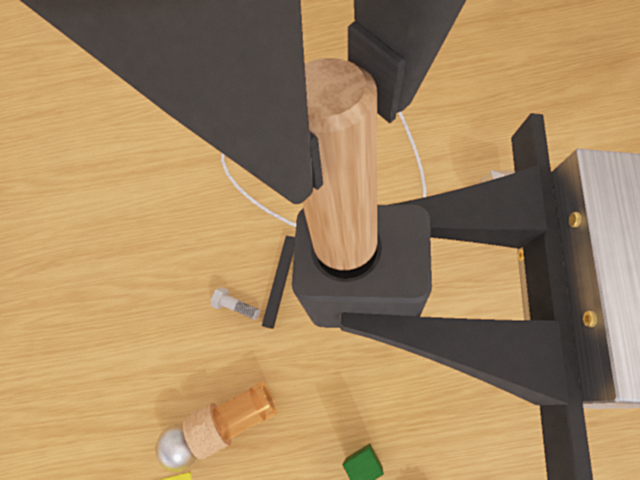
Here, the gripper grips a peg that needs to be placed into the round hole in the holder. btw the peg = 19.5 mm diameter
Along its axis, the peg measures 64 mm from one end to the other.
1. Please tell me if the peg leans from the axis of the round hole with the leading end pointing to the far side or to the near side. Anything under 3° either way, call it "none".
Near side
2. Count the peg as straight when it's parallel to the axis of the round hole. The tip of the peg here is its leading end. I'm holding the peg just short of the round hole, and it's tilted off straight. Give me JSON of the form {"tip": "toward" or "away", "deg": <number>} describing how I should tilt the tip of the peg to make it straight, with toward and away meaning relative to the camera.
{"tip": "away", "deg": 8}
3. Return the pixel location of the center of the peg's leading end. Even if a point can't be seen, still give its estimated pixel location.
(345, 243)
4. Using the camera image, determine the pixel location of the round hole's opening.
(346, 247)
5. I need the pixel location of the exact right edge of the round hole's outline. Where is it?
(376, 242)
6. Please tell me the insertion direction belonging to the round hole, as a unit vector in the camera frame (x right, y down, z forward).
[0.09, 0.35, 0.93]
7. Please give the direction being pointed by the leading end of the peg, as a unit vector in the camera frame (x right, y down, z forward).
[0.09, 0.48, 0.88]
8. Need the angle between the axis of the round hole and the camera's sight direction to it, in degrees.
20
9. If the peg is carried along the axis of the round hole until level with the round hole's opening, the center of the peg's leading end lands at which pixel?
(345, 247)
